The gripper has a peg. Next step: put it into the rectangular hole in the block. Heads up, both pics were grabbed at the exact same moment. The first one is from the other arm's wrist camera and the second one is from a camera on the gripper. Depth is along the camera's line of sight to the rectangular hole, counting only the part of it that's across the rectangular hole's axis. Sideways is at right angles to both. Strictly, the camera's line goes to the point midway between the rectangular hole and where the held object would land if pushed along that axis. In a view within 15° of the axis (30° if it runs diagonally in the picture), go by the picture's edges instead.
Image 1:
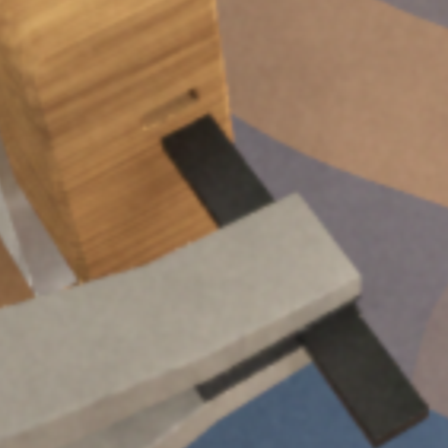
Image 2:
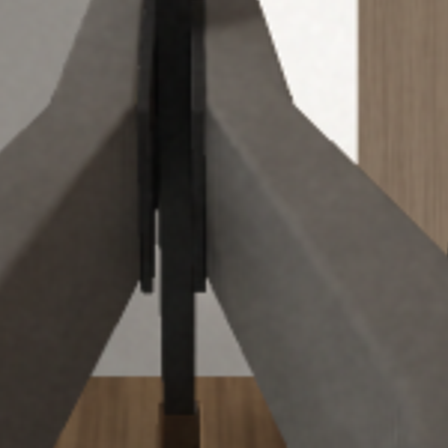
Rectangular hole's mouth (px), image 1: (170, 109)
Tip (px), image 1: (185, 130)
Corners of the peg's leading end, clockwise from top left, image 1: (159, 137), (209, 111), (211, 123), (161, 149)
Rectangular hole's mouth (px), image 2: (180, 430)
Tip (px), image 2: (179, 390)
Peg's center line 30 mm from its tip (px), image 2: (175, 113)
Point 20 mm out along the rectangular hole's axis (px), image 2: (177, 254)
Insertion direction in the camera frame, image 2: [0.03, 0.93, 0.37]
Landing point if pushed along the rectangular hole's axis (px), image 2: (180, 430)
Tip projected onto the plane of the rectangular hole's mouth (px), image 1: (170, 109)

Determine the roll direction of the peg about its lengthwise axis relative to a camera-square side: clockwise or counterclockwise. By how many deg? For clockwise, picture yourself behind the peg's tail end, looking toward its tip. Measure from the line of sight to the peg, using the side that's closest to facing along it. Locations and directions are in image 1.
Clockwise, 15°

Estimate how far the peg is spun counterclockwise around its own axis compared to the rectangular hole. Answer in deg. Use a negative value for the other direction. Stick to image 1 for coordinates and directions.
0
